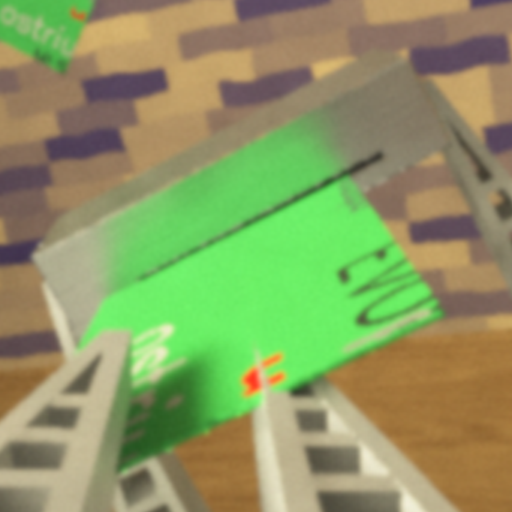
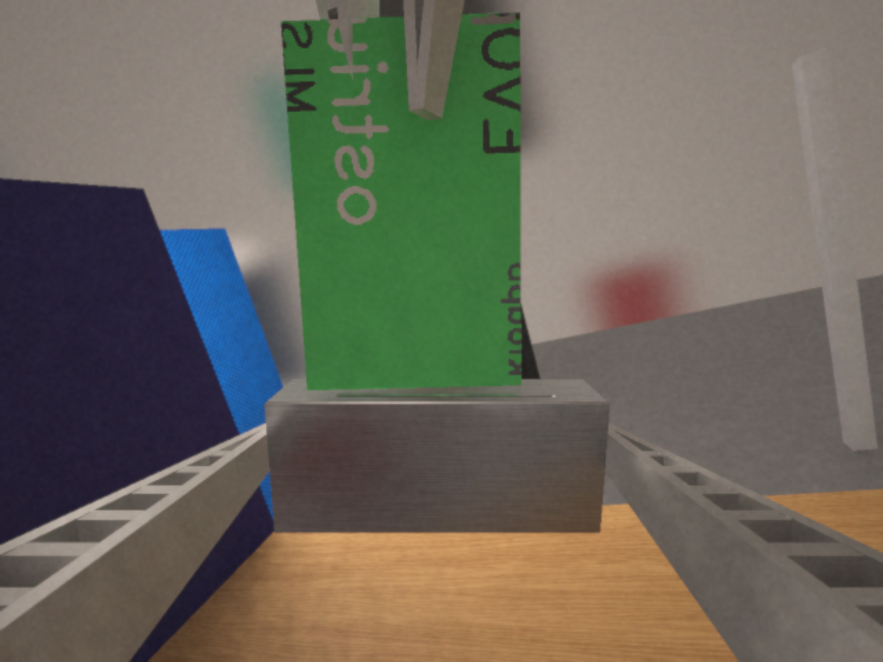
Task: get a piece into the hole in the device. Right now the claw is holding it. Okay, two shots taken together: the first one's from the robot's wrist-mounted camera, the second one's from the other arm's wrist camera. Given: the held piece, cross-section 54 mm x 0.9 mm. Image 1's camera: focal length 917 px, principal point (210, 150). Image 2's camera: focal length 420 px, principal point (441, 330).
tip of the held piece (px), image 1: (226, 240)
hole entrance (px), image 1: (261, 219)
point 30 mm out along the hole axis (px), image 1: (272, 261)
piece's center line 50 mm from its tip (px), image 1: (217, 319)
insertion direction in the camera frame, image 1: [-0.01, -0.16, 0.99]
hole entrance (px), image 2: (445, 395)
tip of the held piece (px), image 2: (413, 387)
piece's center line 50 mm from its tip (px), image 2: (406, 182)
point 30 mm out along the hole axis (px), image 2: (445, 276)
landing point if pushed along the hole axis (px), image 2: (414, 395)
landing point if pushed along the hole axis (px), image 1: (225, 237)

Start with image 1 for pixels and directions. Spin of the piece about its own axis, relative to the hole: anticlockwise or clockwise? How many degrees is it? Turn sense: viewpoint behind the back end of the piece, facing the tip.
clockwise, 1 degree

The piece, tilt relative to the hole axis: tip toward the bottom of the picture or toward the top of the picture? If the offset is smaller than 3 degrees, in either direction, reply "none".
none

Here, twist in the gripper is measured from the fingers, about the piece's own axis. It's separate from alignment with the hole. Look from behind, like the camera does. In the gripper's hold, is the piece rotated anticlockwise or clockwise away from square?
It's rotated anticlockwise by 29 degrees.

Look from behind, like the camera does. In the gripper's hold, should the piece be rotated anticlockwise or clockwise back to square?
It should be rotated clockwise by 29 degrees.

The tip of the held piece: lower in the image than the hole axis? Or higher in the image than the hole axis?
lower

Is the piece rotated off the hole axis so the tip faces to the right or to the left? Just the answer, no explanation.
right

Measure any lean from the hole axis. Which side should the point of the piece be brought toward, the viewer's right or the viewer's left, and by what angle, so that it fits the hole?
The viewer's left, 3°

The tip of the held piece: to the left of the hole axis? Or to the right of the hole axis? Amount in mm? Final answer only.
left, 7.0 mm

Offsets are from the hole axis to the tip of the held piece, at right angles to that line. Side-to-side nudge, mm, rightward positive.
7.0 mm

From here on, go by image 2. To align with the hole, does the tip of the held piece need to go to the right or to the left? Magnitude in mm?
right, 7.9 mm
